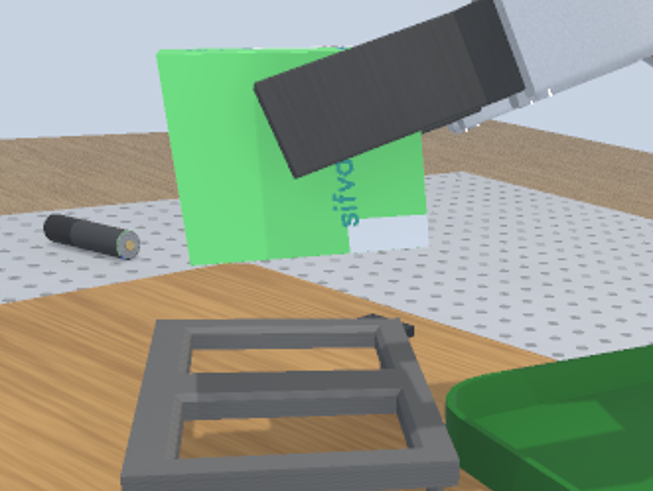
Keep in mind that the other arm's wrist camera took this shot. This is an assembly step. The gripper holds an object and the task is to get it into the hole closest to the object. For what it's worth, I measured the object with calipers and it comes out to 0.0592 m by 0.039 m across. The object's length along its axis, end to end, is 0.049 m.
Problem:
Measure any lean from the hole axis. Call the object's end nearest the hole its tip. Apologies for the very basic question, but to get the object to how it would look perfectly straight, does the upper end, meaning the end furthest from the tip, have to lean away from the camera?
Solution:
No
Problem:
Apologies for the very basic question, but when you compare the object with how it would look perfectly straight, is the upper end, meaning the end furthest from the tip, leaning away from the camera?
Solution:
Yes
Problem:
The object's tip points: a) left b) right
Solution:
b
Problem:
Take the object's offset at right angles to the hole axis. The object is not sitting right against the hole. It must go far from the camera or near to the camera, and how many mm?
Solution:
Near to the camera, by 8 mm.
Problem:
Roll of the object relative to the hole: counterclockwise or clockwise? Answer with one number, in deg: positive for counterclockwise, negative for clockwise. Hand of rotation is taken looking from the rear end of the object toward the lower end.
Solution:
3
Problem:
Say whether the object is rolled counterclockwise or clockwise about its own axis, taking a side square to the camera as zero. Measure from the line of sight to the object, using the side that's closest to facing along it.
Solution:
counterclockwise
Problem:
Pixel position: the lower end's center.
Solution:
(306,241)
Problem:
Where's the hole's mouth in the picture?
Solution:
(295,420)
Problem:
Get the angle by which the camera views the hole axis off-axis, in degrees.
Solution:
67°
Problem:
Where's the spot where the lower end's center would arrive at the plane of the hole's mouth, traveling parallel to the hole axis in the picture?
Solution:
(311,408)
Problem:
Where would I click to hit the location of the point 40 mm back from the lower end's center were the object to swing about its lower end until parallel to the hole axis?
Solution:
(302,86)
